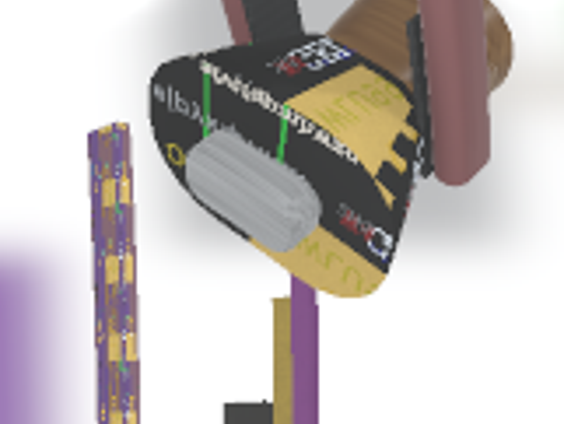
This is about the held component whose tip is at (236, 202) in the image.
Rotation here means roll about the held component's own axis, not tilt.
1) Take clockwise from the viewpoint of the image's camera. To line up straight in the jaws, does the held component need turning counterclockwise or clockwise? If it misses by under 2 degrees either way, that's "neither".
Counterclockwise

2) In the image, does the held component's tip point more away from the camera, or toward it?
Toward

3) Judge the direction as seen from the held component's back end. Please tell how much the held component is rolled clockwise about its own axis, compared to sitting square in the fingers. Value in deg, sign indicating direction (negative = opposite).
-19

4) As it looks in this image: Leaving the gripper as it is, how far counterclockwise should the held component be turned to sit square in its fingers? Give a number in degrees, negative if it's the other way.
19
